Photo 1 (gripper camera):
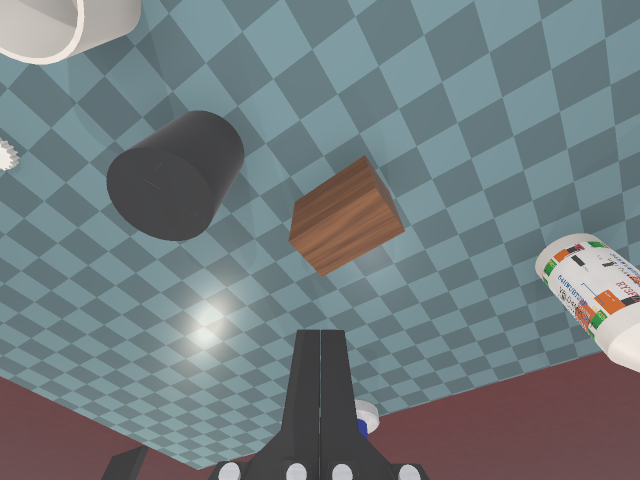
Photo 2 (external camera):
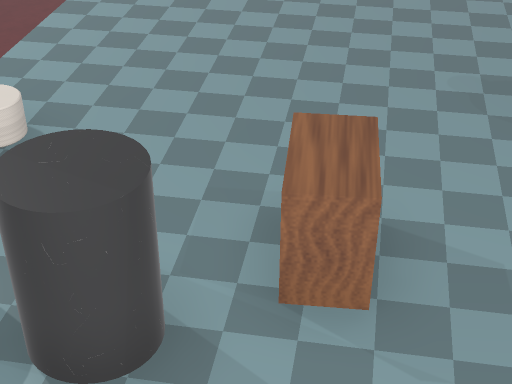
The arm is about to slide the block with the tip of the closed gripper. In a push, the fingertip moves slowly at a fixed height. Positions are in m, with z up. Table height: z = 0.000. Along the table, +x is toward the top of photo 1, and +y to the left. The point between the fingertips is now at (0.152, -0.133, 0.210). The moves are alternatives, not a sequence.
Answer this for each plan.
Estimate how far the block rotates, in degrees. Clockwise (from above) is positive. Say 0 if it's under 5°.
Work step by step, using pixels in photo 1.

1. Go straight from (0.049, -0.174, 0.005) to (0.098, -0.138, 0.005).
Center of mass: (343, 215)
Path: (359, 247) to (326, 207)
Looking along the push, its line passes 0.018 m left of the center of mass.
Pushing on the left turns it clockwise.
Answer: 36

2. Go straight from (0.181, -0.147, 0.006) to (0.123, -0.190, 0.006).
Center of mass: (343, 215)
Path: (338, 121) to (381, 185)
Looking along the push, its line passes 0.039 m left of the center of mass.
Pushing on the left turns it clockwise.
Answer: 46
